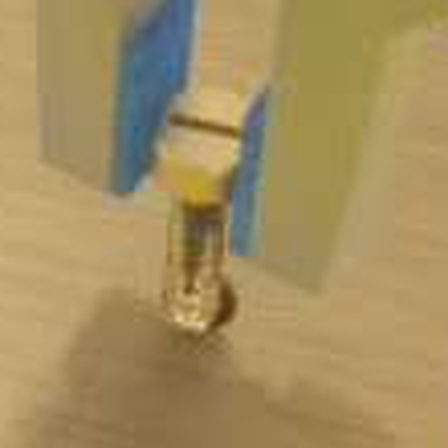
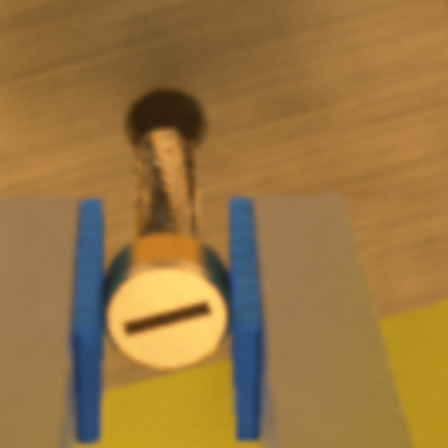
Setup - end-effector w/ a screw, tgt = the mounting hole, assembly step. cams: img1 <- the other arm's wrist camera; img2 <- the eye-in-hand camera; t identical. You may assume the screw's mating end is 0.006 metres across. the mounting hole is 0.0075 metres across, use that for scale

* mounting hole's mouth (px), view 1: [201, 298]
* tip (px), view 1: [188, 309]
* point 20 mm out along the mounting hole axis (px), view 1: [215, 181]
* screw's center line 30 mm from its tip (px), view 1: [209, 127]
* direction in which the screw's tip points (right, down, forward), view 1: [-0.02, 0.64, 0.77]
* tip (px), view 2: [165, 152]
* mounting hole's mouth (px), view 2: [166, 123]
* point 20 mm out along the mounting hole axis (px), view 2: [167, 225]
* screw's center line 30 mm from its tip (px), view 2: [167, 318]
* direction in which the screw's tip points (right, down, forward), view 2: [-0.03, -0.44, 0.90]
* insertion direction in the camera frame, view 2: [-0.03, -0.44, 0.90]
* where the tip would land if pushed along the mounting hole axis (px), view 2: [165, 147]
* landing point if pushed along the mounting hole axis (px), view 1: [187, 315]
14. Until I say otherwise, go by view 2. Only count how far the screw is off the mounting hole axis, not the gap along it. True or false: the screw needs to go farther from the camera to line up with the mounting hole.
False
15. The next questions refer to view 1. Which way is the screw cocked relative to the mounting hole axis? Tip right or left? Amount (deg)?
0°
